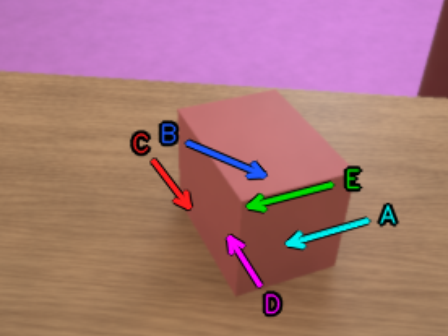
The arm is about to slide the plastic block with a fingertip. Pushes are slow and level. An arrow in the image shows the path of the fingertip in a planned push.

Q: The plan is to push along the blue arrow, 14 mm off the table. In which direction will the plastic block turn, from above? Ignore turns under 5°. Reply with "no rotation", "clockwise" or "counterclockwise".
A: clockwise
